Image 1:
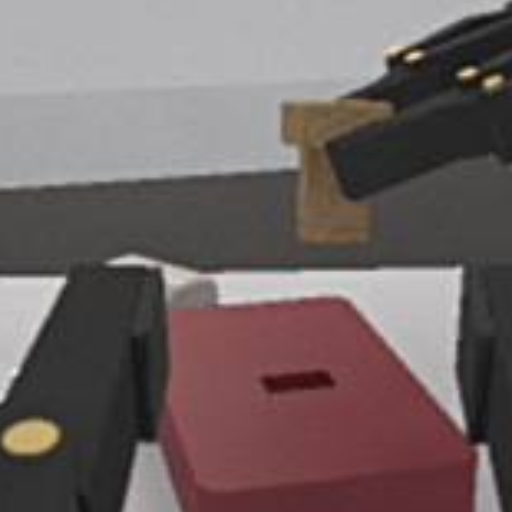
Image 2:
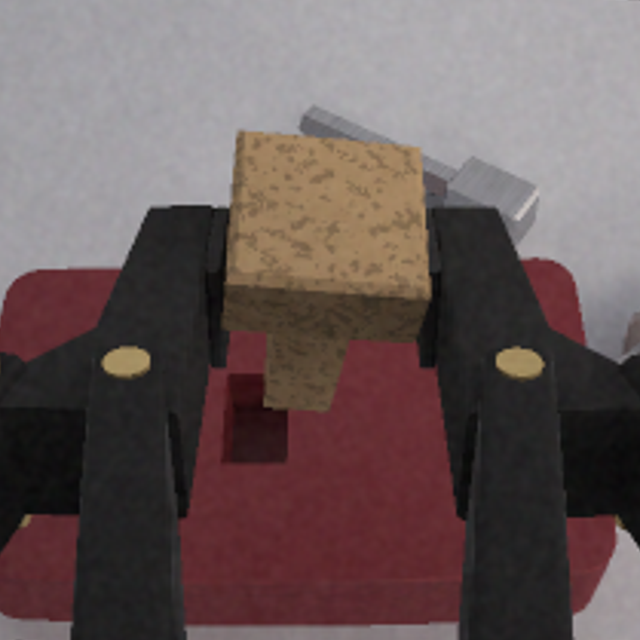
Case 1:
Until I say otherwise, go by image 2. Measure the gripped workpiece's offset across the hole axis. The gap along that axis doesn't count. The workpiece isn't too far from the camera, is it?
No, it isn't.
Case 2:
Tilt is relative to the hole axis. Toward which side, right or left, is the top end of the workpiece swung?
right
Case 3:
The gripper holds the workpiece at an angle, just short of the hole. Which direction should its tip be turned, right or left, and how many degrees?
Right, 9 degrees
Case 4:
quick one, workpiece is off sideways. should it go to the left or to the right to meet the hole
to the left
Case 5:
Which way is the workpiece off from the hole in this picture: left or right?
right
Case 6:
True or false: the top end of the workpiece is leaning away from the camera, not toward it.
False
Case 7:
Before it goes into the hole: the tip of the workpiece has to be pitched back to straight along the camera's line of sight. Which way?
Toward the lens
